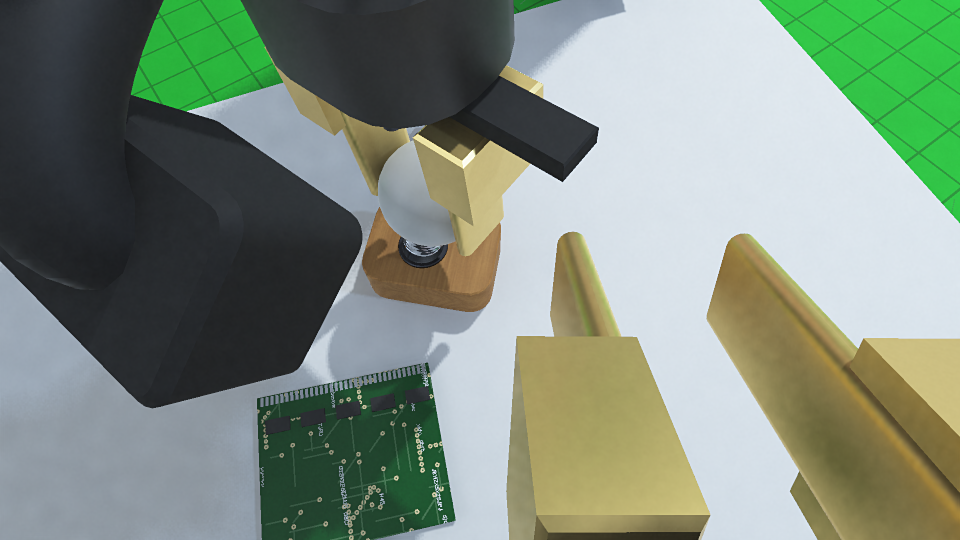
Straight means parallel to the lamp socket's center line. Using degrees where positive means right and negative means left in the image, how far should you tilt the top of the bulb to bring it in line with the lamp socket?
-10.3°

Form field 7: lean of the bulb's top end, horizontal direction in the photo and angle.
Right, 10.3°

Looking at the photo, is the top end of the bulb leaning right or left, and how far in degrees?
Right, 10.3°

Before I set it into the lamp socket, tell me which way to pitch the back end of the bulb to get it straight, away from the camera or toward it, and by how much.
Away from the camera by 6.3°

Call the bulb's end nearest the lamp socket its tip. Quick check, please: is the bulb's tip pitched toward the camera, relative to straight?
No

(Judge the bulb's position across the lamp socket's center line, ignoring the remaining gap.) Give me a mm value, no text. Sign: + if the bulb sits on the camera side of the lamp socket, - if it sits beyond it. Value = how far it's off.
-0.8

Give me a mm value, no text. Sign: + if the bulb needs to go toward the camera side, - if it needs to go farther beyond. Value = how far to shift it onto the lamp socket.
0.8

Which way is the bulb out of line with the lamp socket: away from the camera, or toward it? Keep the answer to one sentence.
It is out of line away from the camera.
